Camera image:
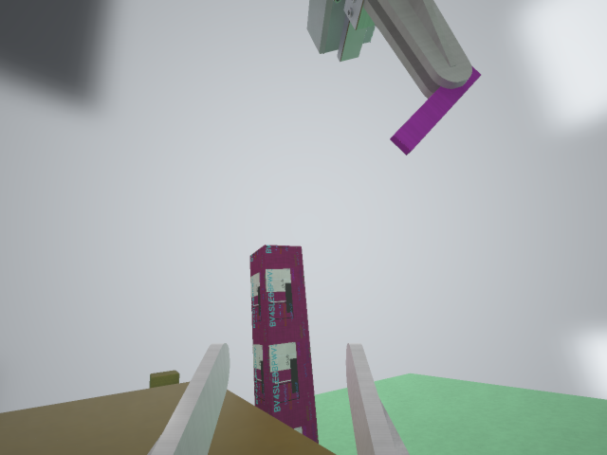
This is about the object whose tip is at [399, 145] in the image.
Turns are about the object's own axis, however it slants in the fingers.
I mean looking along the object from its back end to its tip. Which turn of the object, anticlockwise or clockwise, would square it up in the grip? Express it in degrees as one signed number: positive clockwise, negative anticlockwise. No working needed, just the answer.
8
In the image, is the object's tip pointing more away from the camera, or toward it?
Toward
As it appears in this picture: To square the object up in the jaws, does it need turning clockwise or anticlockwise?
Anticlockwise
